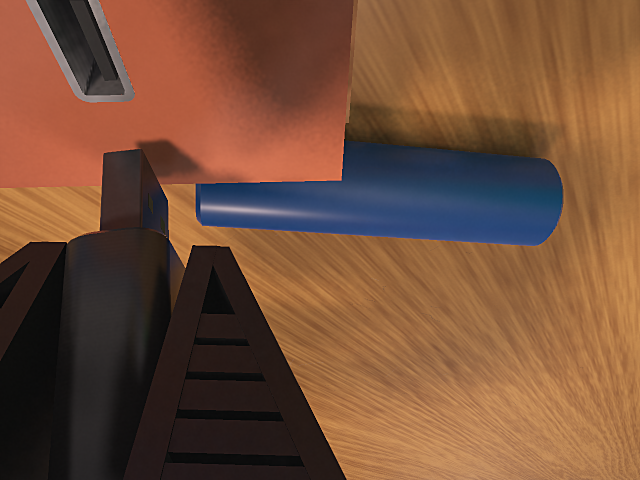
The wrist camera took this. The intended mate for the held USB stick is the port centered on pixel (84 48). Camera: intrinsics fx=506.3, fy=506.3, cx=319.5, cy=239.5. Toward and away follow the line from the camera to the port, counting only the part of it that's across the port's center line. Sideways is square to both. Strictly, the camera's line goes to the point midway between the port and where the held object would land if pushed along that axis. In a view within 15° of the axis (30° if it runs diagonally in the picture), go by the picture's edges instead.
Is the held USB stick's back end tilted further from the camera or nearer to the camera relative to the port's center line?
further

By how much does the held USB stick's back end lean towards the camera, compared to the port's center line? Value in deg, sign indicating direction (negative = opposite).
-2.1

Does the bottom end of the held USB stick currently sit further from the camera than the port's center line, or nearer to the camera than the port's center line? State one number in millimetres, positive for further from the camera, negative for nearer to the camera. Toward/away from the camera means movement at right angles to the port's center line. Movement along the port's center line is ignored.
13.8

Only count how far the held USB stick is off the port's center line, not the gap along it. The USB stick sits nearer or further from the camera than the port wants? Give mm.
Further, 13.8 mm.

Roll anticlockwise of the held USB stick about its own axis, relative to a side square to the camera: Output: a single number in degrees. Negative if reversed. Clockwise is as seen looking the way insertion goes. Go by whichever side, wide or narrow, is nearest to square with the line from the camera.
17.2

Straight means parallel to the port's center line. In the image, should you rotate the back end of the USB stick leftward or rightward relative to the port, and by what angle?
Leftward, 8.6°

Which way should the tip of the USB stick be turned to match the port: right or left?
Right

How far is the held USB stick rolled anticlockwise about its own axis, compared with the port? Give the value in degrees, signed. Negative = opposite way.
0.2

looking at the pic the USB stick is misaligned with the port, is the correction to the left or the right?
to the left

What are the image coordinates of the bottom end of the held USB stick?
[138, 178]

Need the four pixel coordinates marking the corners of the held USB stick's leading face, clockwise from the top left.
[102, 151], [142, 146], [168, 200], [135, 204]

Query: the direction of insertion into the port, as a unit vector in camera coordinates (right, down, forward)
[-0.03, -0.85, 0.53]

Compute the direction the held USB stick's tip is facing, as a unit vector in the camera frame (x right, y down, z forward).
[-0.15, -0.89, 0.44]

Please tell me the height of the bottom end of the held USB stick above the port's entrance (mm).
3.8

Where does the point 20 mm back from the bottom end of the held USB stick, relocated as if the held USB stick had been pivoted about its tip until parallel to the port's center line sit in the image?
[108, 326]

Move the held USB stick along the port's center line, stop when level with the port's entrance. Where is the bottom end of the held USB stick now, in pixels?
[142, 155]
